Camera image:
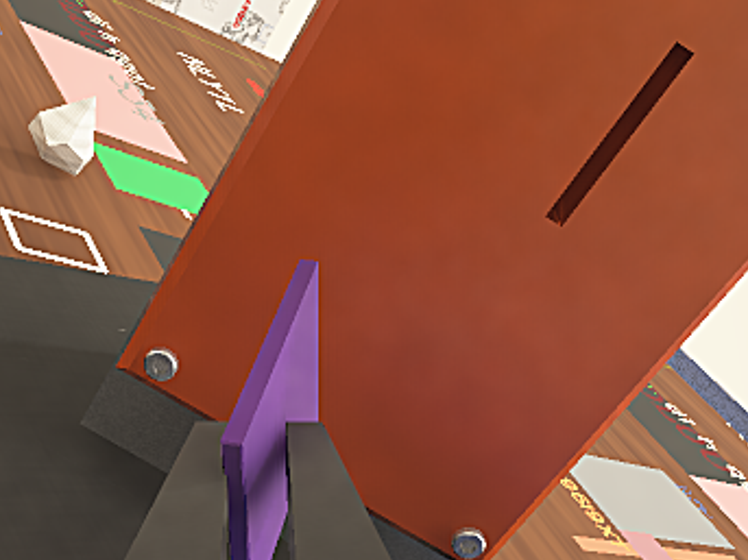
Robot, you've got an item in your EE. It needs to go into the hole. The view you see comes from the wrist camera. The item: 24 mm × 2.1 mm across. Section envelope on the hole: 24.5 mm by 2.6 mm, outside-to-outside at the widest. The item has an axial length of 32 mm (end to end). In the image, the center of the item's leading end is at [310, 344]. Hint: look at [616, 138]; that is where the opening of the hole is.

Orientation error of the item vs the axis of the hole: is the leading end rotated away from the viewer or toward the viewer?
toward

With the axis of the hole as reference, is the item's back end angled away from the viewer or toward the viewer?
away

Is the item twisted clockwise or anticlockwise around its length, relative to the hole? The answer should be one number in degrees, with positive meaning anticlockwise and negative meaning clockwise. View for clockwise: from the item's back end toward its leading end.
29.4

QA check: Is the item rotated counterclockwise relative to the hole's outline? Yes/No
Yes

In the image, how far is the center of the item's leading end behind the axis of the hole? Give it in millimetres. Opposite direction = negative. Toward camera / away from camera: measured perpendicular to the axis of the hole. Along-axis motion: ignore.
14.6

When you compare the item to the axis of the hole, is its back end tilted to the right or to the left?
left

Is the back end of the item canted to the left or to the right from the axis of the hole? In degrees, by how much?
9.7° left

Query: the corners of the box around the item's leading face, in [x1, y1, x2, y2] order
[300, 258, 318, 420]

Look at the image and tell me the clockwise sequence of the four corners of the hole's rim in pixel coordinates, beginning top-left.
[676, 41], [694, 53], [561, 226], [545, 216]

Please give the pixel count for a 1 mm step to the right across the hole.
8.7

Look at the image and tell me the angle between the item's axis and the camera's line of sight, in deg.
38.7

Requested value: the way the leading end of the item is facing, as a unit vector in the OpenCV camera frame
[0.27, -0.65, 0.71]

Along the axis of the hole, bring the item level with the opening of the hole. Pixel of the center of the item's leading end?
[322, 293]

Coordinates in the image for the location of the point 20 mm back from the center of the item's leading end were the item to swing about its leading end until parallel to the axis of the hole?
[291, 418]
